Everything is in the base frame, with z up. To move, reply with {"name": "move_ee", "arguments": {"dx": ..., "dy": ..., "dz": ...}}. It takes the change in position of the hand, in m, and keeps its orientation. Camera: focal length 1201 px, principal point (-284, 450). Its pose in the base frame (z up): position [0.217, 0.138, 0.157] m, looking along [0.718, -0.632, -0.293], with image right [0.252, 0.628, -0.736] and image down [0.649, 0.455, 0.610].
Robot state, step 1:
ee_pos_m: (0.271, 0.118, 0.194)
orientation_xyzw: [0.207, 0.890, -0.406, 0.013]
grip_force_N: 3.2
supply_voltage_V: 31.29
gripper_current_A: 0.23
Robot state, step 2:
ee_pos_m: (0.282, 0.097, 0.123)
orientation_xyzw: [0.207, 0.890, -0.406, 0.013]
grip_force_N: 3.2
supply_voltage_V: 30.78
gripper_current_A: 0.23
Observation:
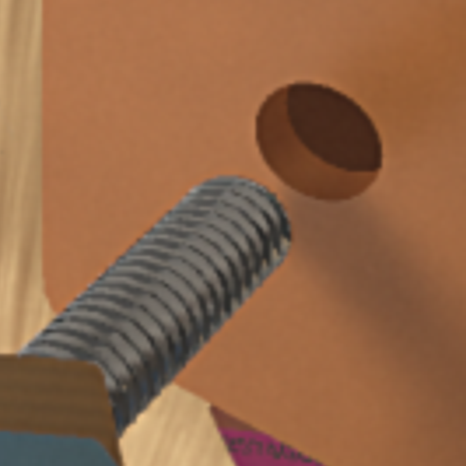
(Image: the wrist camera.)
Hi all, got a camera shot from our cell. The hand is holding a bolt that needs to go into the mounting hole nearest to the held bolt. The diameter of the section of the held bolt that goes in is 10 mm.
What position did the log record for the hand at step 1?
(0.271, 0.118, 0.194)
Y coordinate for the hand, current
0.097
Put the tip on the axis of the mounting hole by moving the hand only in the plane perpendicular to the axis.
{"name": "move_ee", "arguments": {"dx": -0.003, "dy": 0.001, "dz": 0.000}}
